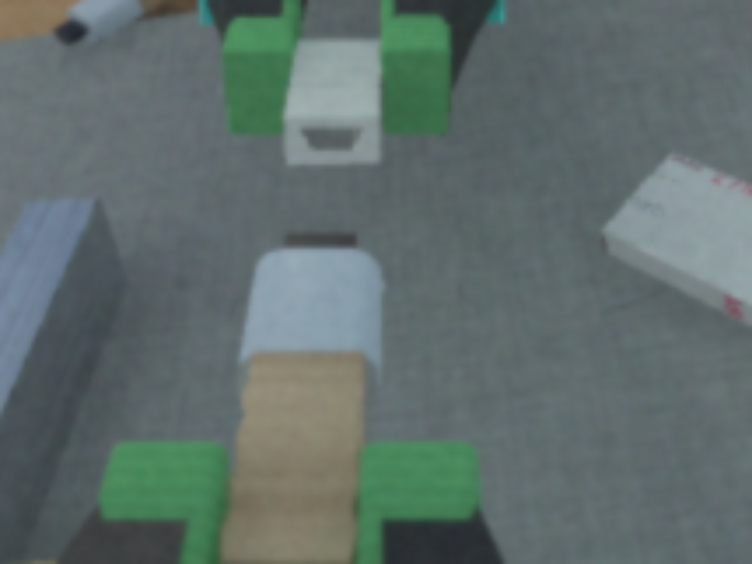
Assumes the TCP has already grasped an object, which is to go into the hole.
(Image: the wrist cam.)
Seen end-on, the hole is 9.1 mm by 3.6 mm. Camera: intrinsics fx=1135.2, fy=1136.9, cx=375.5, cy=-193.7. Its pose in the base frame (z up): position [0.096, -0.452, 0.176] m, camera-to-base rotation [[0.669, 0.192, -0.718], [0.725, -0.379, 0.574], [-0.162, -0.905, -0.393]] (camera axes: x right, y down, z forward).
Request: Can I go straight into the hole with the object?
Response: Yes. It's lined up and straight, so guide it straight in.

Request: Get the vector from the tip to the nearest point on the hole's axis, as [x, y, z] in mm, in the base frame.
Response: [0.0, 0.0, 0.0]

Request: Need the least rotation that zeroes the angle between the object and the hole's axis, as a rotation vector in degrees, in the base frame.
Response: [0, 0, 0]
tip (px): (322, 243)
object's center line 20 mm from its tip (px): (310, 366)
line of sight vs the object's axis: 38 deg
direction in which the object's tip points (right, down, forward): [0.02, -0.28, 0.96]
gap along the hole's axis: 22 mm
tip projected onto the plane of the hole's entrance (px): (332, 140)
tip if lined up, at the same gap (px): (322, 243)
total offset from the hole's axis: 0 mm
